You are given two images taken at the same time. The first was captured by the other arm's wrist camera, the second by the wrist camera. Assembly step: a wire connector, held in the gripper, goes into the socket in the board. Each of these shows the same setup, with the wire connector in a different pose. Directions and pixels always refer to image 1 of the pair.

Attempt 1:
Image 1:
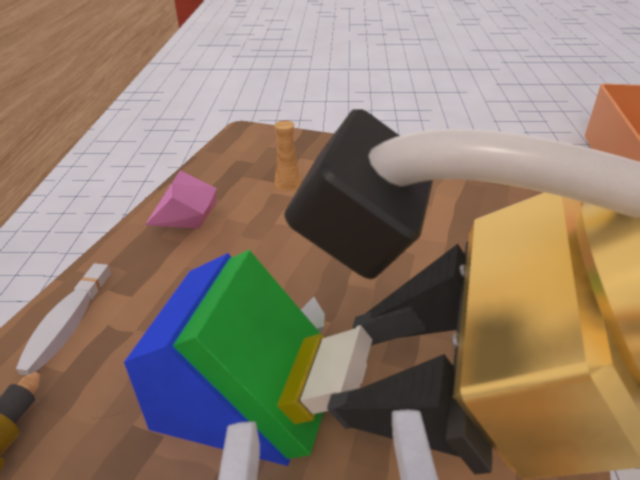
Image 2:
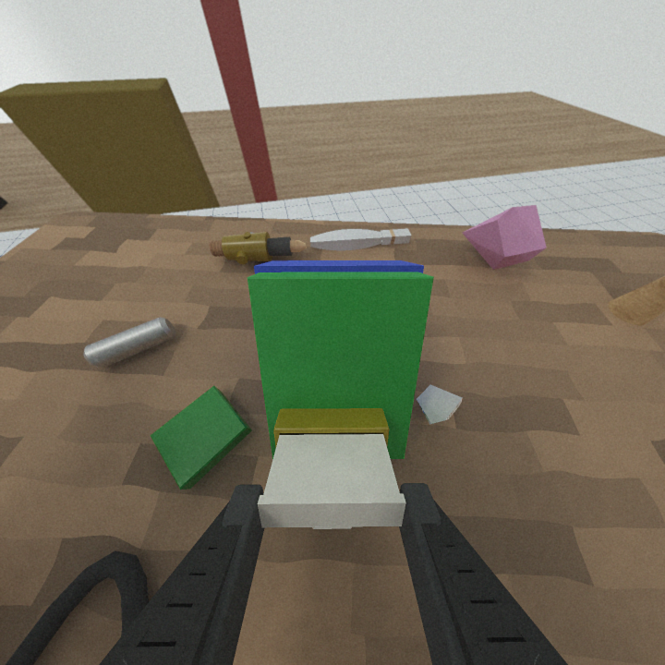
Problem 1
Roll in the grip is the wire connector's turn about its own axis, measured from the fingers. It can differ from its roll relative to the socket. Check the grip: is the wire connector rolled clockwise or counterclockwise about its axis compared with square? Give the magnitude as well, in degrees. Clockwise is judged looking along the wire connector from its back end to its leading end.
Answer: 0 deg
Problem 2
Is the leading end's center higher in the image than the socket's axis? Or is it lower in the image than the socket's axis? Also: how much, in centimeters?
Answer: 0.0 cm
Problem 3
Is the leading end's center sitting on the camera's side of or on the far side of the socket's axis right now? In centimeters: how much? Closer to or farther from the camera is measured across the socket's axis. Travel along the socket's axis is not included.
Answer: 0.0 cm
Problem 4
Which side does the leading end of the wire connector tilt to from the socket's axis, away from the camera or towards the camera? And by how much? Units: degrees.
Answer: 0 deg
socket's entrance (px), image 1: [317, 374]

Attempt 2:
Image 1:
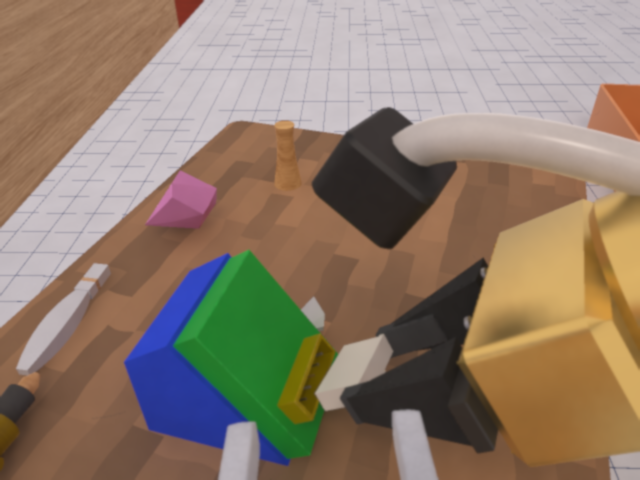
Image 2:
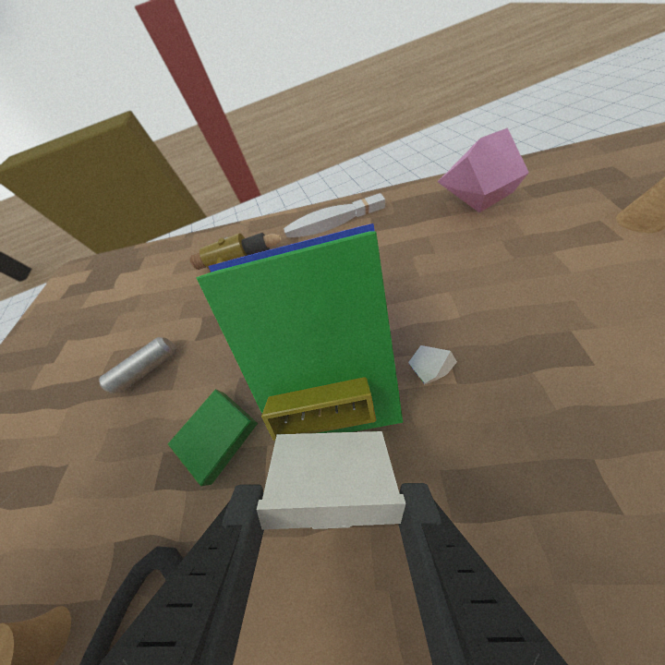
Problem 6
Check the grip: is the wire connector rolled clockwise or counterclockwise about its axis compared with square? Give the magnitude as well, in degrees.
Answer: 0 deg
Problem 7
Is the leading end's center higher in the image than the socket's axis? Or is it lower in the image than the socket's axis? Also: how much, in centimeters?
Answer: 0.3 cm lower
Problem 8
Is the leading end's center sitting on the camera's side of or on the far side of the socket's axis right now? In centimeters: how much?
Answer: 0.5 cm to the far side
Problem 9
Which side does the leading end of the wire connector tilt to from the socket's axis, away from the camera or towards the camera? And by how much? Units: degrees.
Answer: 2 deg towards
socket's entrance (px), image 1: [317, 374]
